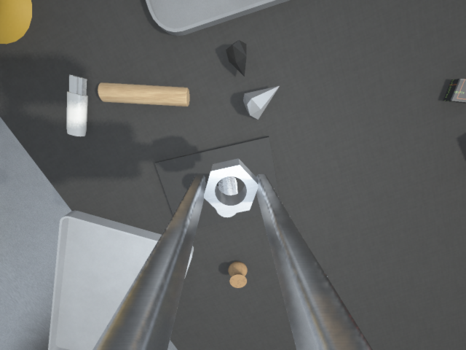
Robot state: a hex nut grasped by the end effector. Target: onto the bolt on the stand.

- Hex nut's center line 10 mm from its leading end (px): [230, 187]
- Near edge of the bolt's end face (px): [227, 197]

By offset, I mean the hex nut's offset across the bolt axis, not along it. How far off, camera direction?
28.8 mm too close to the camera.
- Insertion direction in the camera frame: [0.00, -0.33, 0.95]

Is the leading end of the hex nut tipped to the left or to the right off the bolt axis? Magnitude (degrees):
0°
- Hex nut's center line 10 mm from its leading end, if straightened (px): [230, 187]
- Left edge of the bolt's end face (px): [216, 207]
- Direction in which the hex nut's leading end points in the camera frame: [0.00, -0.33, 0.95]
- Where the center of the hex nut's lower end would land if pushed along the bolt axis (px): [230, 175]
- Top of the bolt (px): [227, 207]
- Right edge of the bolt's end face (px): [237, 207]
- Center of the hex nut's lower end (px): [230, 182]
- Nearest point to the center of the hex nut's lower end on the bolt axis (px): [226, 217]
